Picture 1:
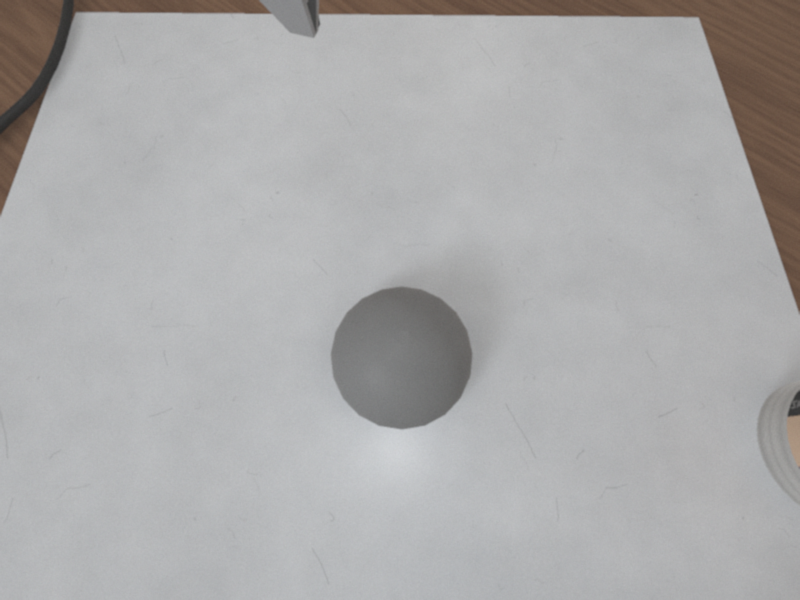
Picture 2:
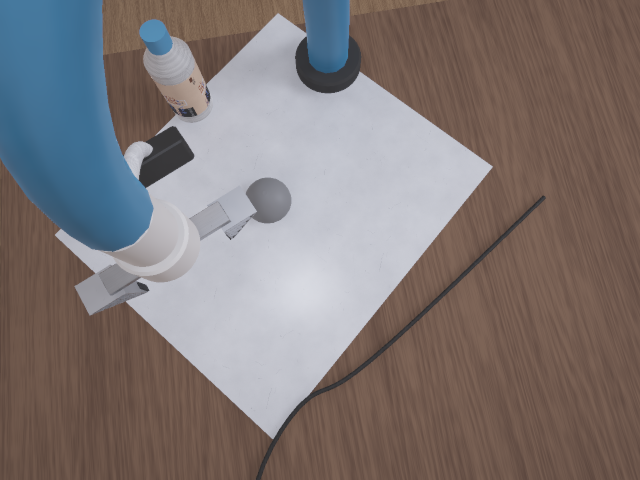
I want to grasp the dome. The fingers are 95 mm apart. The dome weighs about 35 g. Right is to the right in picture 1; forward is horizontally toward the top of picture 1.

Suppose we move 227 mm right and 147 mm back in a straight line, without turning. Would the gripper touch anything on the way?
Yes
